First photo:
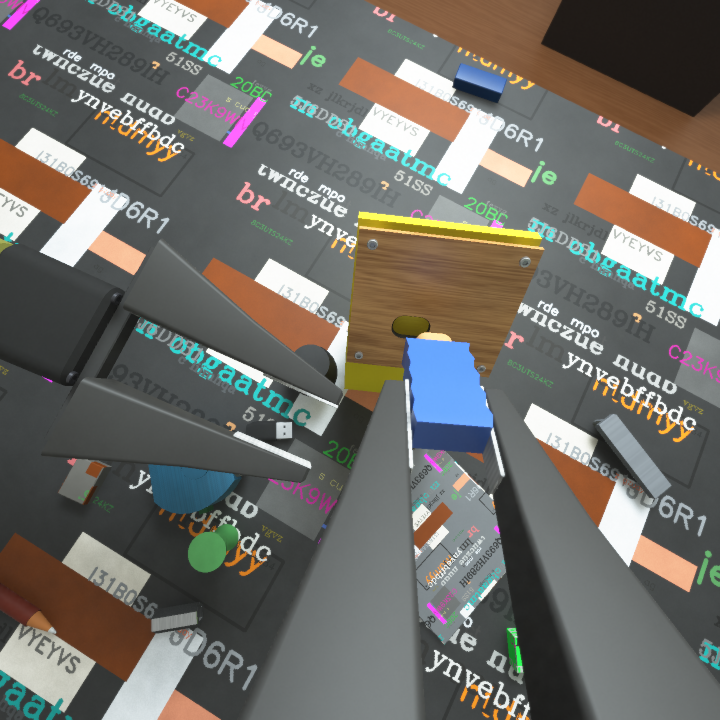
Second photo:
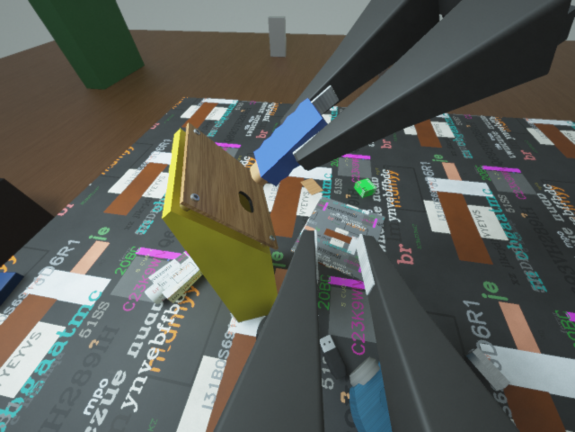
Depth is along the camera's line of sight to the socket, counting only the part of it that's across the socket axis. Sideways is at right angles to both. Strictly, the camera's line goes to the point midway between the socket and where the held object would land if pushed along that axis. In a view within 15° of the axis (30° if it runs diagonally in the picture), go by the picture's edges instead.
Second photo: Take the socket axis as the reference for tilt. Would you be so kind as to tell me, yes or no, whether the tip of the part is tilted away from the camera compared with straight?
Yes
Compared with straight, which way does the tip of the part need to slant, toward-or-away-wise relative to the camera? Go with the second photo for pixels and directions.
Toward the camera
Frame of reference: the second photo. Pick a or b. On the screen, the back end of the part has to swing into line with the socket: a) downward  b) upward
a
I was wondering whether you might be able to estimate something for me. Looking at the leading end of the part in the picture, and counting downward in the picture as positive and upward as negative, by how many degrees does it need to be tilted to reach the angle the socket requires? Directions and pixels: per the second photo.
-4°
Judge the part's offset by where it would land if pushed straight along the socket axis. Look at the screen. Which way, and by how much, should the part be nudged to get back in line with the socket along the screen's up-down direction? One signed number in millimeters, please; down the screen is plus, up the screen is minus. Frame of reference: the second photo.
+8.0 mm
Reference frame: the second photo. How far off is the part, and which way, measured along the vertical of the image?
8.0 mm toward the top
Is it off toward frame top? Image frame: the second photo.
Yes
